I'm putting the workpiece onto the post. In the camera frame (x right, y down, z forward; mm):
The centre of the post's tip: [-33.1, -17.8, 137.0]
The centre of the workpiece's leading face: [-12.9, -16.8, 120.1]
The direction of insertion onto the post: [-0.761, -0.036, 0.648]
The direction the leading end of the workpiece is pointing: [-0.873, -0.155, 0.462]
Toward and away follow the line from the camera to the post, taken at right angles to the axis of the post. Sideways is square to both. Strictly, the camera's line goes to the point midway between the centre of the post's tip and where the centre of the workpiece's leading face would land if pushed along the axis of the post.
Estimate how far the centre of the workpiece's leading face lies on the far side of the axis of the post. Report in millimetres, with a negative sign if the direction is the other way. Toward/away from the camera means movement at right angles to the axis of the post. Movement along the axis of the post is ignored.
0.2
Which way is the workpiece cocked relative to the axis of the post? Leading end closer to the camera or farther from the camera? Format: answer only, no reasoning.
Closer
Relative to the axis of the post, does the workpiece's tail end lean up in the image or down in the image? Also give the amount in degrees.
Down, 9°
